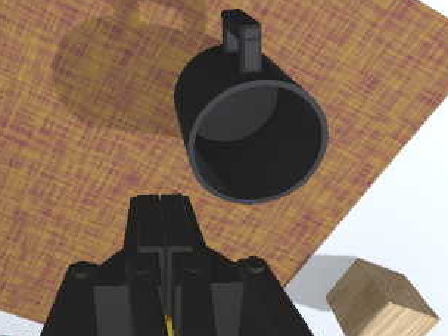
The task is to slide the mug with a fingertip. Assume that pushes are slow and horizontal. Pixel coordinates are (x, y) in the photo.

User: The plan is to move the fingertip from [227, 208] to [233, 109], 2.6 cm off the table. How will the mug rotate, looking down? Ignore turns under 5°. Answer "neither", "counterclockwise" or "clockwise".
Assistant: neither
